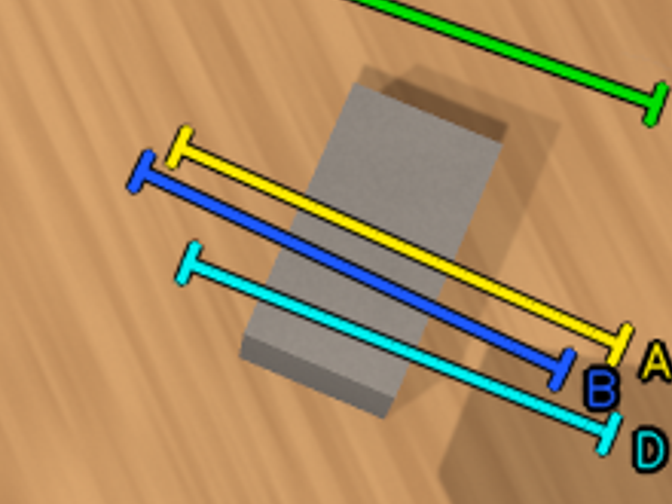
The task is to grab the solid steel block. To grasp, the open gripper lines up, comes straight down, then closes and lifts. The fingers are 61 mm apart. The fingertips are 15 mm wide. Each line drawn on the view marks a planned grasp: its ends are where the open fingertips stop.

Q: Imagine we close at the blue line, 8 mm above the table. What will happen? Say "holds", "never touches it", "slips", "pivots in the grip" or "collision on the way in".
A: holds
